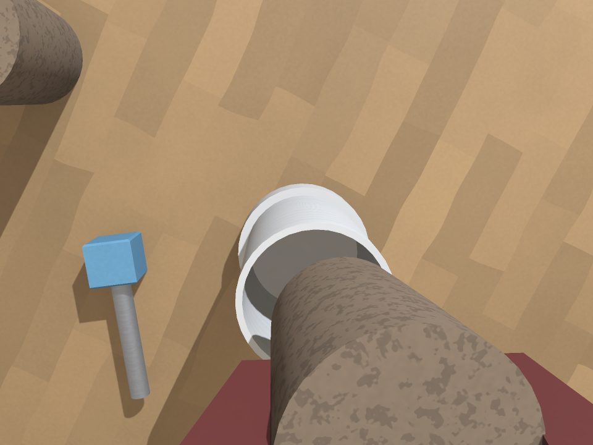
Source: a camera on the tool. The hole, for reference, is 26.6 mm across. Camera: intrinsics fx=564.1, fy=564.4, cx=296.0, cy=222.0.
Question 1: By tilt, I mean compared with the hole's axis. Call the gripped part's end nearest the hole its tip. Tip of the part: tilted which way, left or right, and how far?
3° to the left
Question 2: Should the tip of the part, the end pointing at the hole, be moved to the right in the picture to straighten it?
Yes
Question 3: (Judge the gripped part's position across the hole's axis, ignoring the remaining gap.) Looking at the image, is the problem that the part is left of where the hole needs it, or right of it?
It's right of it.
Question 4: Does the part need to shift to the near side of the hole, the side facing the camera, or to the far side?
near
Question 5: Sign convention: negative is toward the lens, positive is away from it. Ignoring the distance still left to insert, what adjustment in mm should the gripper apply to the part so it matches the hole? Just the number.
-2.5
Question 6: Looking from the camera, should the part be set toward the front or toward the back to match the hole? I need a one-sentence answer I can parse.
It should be set toward the front.
